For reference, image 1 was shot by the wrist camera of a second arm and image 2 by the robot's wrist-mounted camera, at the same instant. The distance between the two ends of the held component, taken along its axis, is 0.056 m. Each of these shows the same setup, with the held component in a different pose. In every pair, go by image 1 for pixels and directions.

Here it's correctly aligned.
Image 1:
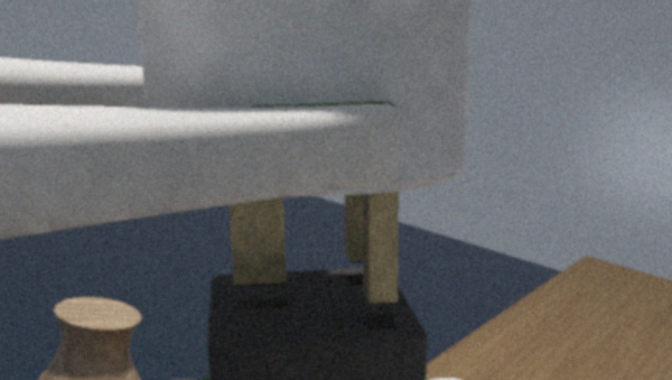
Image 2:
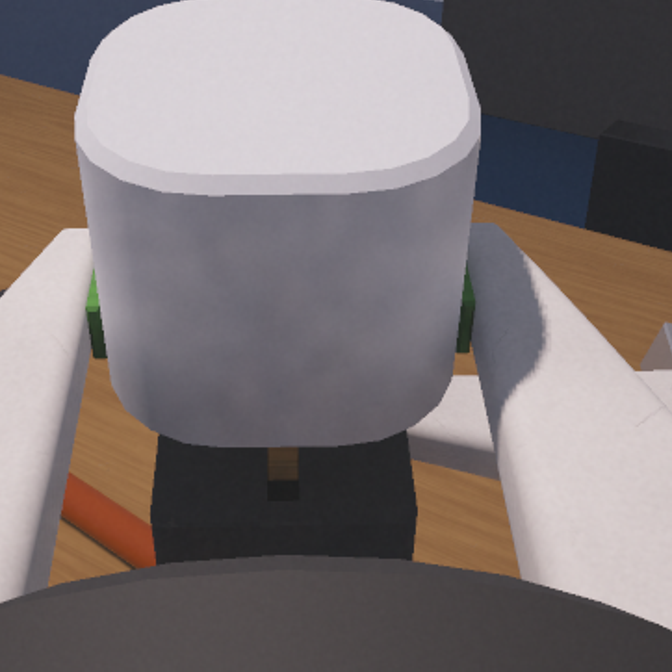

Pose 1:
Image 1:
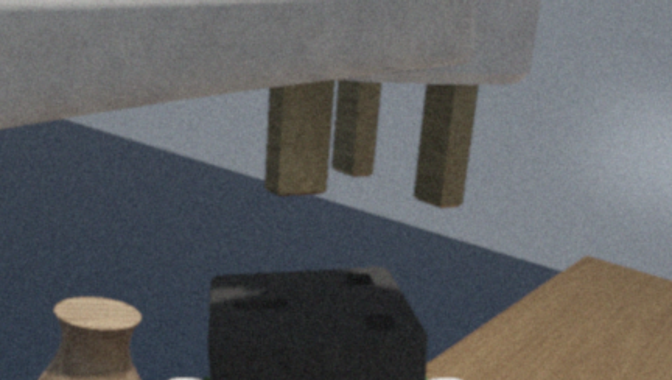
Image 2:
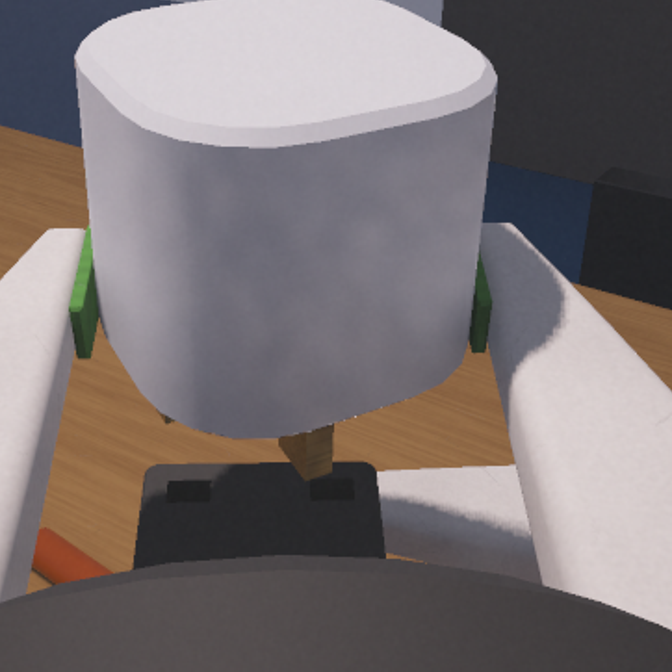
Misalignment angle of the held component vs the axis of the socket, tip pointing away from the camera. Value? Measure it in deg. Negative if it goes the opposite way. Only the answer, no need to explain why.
0

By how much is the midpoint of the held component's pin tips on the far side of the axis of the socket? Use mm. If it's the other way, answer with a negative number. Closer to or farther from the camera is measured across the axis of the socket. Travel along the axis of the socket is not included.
-2.6

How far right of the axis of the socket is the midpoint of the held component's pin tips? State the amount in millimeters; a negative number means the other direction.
5.0

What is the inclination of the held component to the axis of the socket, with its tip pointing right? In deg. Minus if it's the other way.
-5

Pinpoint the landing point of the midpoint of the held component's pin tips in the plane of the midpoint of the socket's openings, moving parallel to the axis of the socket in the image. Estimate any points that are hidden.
(340, 306)

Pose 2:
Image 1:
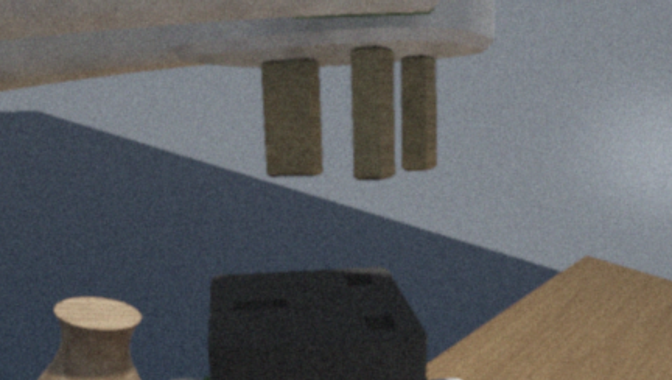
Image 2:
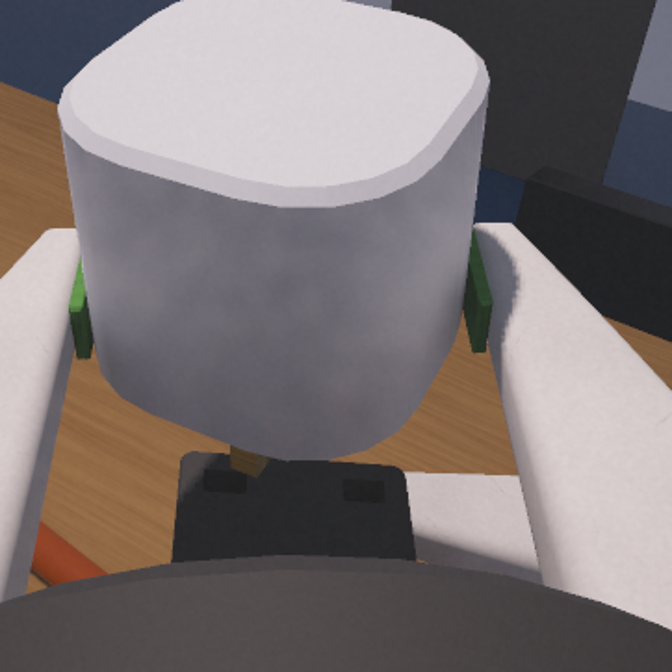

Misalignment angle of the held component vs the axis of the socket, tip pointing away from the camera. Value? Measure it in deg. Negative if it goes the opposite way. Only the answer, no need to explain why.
-7

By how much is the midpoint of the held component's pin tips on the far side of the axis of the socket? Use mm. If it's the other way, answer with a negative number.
4.7

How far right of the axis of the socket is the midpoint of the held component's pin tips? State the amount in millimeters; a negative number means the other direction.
5.2

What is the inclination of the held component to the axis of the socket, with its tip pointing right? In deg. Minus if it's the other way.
1

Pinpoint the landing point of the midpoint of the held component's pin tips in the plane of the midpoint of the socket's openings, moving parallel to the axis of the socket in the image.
(341, 292)

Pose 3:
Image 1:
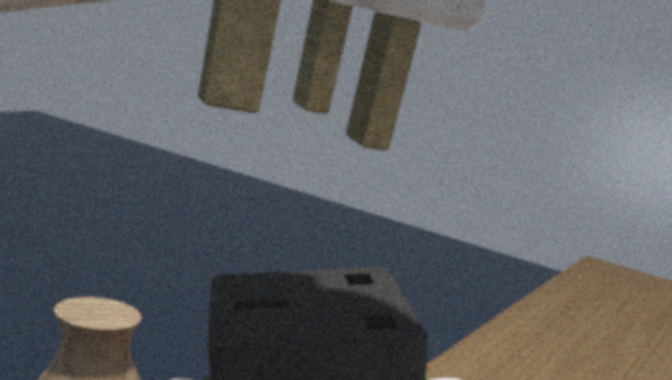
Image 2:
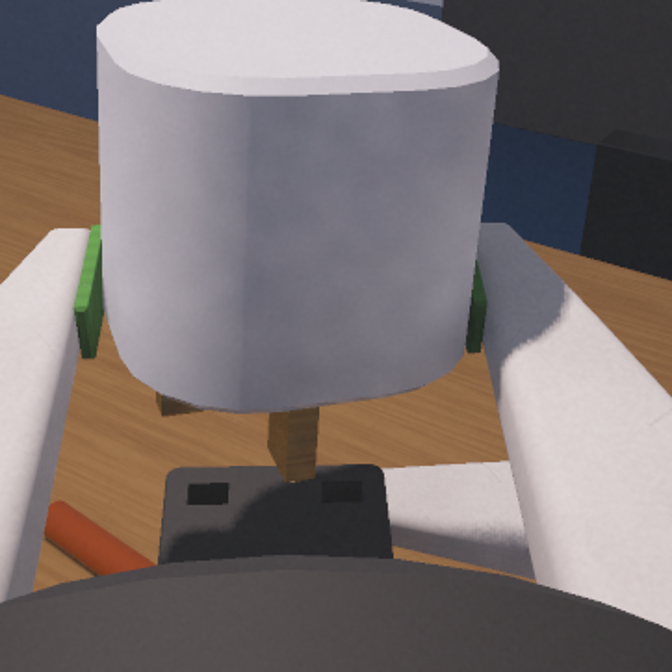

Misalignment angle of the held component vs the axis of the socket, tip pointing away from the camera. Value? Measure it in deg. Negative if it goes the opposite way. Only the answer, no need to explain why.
2

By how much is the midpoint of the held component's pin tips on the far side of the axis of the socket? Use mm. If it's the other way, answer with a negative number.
-0.4

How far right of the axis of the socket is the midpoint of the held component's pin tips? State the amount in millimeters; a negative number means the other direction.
-3.9

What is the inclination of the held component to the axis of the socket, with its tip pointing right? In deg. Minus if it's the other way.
-14

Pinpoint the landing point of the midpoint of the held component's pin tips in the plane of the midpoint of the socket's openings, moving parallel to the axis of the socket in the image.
(284, 303)
